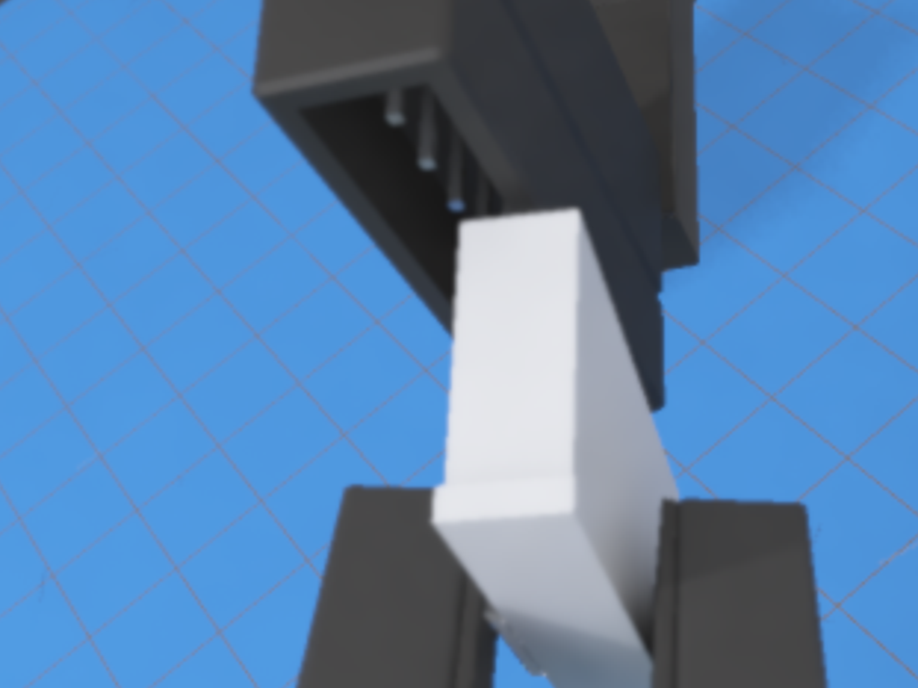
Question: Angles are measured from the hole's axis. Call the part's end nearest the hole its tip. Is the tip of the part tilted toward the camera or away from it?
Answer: away
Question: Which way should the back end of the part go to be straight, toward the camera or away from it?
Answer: Away from the camera, by 2°.
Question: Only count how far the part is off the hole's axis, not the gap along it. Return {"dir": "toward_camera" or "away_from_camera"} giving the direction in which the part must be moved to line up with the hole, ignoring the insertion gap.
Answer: {"dir": "toward_camera"}
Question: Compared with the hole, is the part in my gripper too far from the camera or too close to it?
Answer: It's too far from the camera.
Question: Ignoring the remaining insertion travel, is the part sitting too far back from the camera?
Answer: Yes.
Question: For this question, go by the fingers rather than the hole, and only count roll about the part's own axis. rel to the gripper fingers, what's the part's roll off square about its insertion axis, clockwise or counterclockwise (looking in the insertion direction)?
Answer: counterclockwise
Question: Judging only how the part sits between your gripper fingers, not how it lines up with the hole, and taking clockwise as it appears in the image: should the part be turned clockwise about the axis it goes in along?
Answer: Yes
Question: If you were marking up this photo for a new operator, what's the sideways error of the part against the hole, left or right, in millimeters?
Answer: Right, 6 mm
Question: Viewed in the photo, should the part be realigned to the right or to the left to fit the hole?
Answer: Left
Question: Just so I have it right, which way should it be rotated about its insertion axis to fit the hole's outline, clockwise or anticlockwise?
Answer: Anticlockwise
